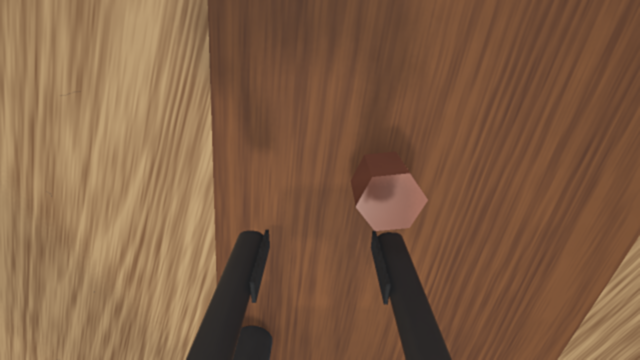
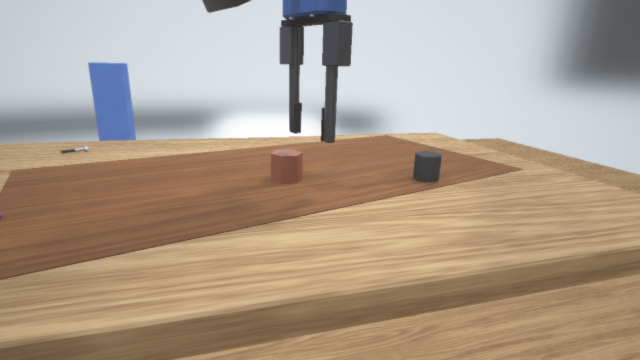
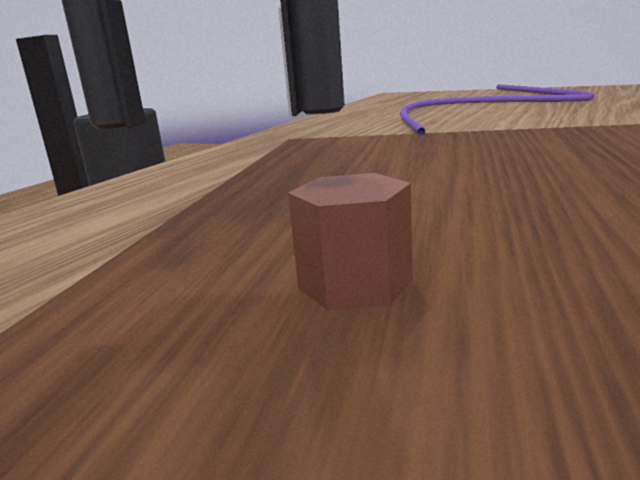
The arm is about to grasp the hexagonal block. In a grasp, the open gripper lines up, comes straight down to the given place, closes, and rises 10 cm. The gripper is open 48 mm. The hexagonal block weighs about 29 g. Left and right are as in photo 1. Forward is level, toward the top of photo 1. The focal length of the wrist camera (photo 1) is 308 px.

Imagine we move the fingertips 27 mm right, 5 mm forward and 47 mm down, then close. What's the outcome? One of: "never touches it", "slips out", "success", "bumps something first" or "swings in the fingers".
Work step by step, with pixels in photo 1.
Open fingertips: (326, 185) and (406, 186)
Their height above the table: 11 mm
Way in: a finger hits the hexagonal block at (428, 200).
Answer: bumps something first

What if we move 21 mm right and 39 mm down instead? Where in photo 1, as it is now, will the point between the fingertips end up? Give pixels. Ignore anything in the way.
(356, 199)
